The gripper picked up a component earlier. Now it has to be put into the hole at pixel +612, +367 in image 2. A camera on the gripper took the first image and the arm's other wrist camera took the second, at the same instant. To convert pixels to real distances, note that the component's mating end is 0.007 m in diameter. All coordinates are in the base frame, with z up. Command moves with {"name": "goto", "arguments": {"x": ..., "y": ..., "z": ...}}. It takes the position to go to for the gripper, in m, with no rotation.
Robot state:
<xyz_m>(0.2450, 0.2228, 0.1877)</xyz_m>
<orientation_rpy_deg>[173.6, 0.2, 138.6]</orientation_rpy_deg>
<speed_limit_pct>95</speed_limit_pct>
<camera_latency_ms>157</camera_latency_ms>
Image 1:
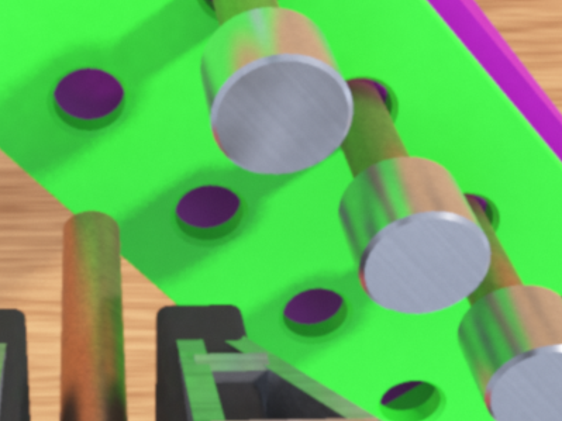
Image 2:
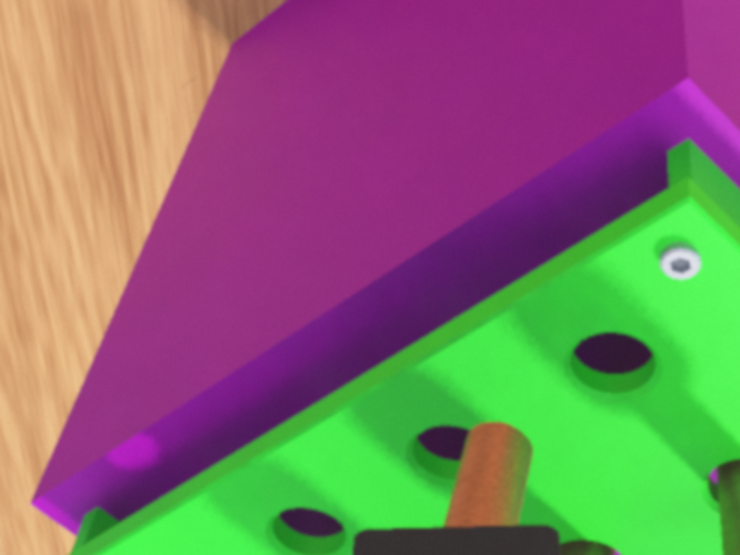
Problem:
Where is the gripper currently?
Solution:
(0.2450, 0.2228, 0.1877)
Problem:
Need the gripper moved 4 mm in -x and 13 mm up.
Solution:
{"name": "goto", "arguments": {"x": 0.2410, "y": 0.2228, "z": 0.2007}}
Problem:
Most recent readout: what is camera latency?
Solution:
157 ms
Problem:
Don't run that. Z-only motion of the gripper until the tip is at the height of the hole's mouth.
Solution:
{"name": "goto", "arguments": {"x": 0.2450, "y": 0.2228, "z": 0.1769}}
